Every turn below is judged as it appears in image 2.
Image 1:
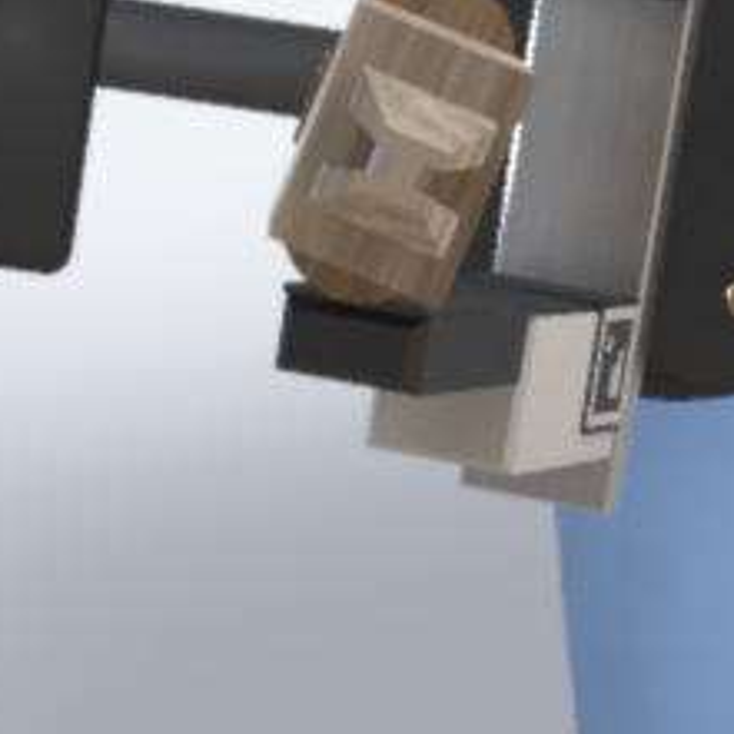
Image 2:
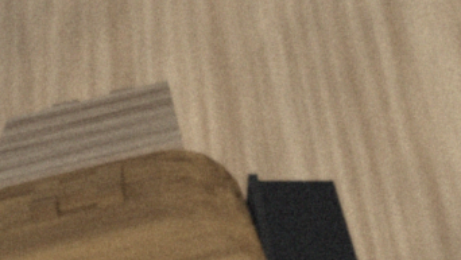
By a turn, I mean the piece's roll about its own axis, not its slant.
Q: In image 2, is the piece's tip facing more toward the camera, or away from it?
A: Away
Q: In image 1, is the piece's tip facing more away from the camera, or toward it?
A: Toward
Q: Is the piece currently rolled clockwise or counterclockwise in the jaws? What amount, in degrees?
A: Counterclockwise, 14°
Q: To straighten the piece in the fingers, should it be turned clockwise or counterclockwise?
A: Clockwise
